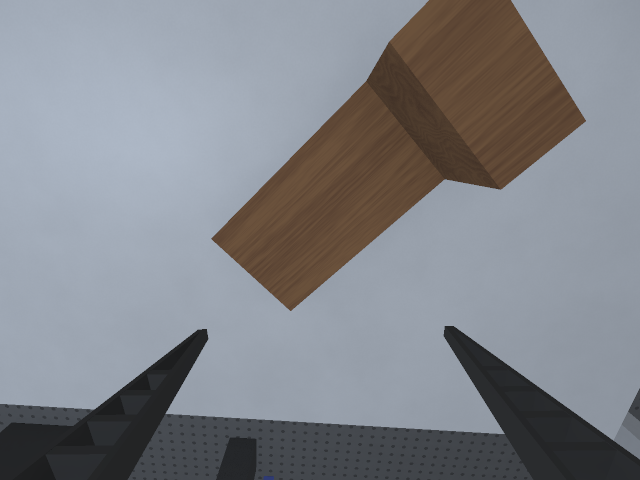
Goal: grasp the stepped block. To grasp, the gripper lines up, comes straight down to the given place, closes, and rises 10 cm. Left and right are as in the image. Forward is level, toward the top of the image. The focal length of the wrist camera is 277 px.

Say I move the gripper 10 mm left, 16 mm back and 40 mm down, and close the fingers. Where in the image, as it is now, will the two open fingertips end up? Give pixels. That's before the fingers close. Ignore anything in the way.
[221, 315] and [395, 313]

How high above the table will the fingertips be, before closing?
7 mm

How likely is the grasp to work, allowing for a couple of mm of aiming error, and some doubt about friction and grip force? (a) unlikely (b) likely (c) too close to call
a
